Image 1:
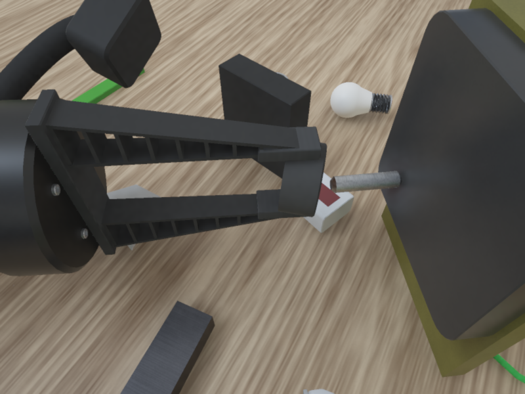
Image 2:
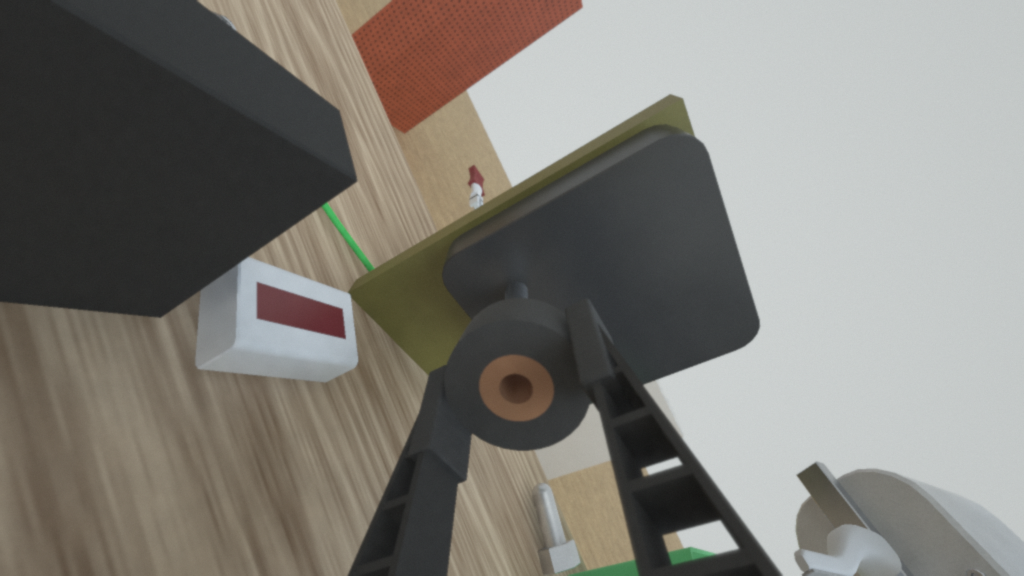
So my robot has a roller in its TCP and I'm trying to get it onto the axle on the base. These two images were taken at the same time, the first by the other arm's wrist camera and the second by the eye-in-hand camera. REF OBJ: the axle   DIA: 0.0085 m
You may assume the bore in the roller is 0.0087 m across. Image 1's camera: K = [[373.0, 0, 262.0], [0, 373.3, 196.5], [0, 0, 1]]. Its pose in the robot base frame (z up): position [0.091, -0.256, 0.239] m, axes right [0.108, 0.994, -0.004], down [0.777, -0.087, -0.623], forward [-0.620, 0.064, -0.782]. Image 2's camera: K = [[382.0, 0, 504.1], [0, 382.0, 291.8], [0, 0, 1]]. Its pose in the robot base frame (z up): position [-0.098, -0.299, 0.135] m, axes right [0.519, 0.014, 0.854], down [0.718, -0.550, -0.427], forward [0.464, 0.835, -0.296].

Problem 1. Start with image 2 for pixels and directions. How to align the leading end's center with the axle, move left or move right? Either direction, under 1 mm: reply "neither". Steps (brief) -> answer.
Leading end at (522,356), axle at (517,350)
Gap along the axis ≈ 5.5 mm
Pushed straight on, it lands at (522,344)
Its miss has a component of 4.2 px right
Scale that way ≈ 3.21 px/mm
Offset = 4.2 / 3.21 = 1.3 mm
Answer: left
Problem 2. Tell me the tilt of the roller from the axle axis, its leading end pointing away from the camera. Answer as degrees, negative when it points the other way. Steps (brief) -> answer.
If it were straight, the roller would be seen about 43° from end-on
It's seen about 27° from end-on
Its back end leans 43 - 27 = 16° closer to the camera, so its leading end points farther from the camera
Answer: 16
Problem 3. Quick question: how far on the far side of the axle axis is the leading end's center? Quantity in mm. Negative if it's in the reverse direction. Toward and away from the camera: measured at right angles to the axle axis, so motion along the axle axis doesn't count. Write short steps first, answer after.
Image 2: leading end at (522,356), axle at (517,350)
Image 1: leading end at (320,180), axle at (330,184)
Let g be the gap along the axis, d the offset away from image 2's camera, and s the offset to the right in image 2
s ≈ 1.3 mm
In image 2 it looks 1.9 mm out along the axis: 0.67 g + 0.74 d - 0.01 s = 1.9
In image 1 it looks 5.1 mm out along the axis: 0.97 g - 0.04 d - 0.24 s = 5.1
Solving: g = 5.5 mm, d = -2.4 mm
Answer: -2.4
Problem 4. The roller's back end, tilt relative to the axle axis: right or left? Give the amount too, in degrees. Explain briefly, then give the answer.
Leading end at (522,356)
10 mm back along its center line: (519,373)
If it were straight, that would be at (523,381)
The difference has a component of 4.0 px left
At about 3.65 px/mm, that's 4.0 / 3.65 = 1.1 mm
Its back end leans asin(1.1 / 10) = 6° that way, so its leading end points right
Answer: left, 6°
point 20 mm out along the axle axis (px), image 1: (291,188)
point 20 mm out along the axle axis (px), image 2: (519,400)
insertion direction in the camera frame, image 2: [0.01, -0.55, 0.84]
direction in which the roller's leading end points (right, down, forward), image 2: [0.14, -0.29, 0.95]
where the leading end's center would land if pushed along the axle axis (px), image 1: (330,179)
